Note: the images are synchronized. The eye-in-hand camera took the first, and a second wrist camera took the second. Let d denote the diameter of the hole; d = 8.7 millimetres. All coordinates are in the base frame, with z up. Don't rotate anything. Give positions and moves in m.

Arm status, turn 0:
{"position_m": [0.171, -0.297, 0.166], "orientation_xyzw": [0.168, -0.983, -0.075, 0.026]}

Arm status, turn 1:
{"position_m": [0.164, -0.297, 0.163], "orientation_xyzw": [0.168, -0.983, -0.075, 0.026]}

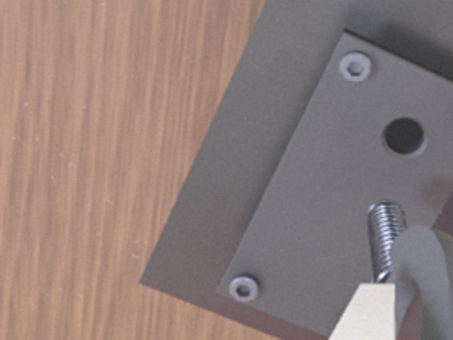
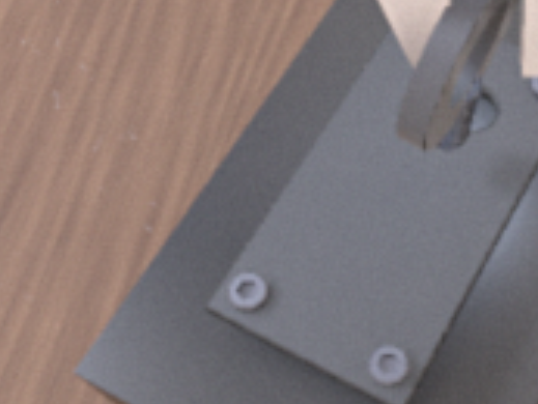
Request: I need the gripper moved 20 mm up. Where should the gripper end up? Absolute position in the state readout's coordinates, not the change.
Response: [0.164, -0.297, 0.183]
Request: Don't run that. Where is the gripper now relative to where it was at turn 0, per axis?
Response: [-0.007, 0.000, -0.003]
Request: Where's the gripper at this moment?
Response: [0.164, -0.297, 0.163]
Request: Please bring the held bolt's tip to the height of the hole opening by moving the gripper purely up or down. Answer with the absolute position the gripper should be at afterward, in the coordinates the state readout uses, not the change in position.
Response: [0.164, -0.297, 0.151]
